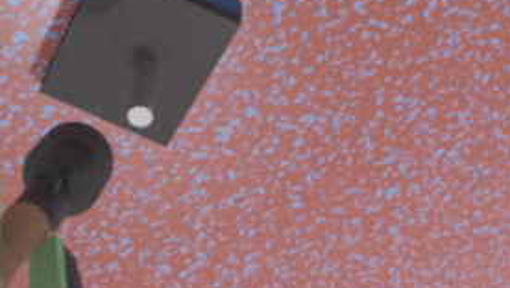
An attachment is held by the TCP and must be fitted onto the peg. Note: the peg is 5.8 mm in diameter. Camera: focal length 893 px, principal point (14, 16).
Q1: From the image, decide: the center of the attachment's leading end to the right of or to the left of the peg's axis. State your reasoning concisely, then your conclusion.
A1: Leading end at (75, 158), peg at (140, 116)
Gap along the axis ≈ 31.6 mm
Pushed straight on, it lands at (95, 77)
Its miss has a component of 51.4 px to the left
Scale that way ≈ 4.23 px/mm
Offset = 51.4 / 4.23 = 12.2 mm
Answer: left
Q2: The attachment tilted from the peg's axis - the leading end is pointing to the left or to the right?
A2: right
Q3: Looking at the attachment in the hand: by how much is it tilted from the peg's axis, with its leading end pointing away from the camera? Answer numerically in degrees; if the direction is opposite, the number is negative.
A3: 19
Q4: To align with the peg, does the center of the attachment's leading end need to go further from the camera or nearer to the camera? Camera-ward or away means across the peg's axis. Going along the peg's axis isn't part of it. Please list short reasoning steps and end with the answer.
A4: Leading end at (75, 158), peg at (140, 116)
Gap along the axis ≈ 31.6 mm
Pushed straight on, it lands at (95, 77)
Its miss has a component of 29.8 px nearer to the camera
Scale that way ≈ 3.48 px/mm
Offset = 29.8 / 3.48 = 8.6 mm
Answer: further
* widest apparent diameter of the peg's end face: 24 px
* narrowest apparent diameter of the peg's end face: 20 px
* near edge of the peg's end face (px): (142, 107)
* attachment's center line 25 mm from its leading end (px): (45, 199)
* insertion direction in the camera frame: [0.20, -0.47, 0.86]
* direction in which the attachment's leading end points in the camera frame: [0.28, -0.14, 0.95]
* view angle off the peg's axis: 35°
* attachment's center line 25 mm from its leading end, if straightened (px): (56, 242)
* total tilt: 20°
